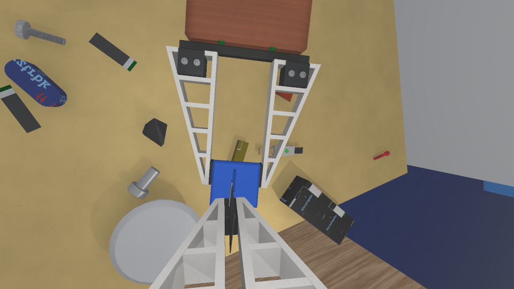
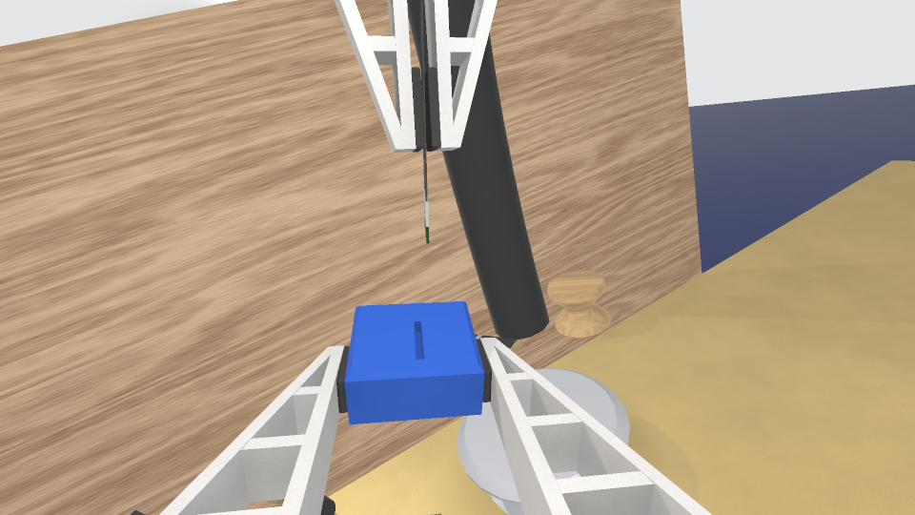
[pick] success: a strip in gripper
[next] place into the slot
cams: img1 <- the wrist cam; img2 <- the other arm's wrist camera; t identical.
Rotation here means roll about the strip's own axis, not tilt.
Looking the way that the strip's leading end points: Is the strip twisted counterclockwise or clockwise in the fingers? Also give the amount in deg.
7.1° clockwise
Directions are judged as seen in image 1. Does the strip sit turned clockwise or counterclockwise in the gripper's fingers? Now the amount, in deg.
7.1° clockwise
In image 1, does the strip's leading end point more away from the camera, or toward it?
Away
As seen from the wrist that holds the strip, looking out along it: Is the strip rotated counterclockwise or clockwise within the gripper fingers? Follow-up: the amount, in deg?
7.1° clockwise
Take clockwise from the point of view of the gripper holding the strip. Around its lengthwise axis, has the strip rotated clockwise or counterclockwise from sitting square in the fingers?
Clockwise
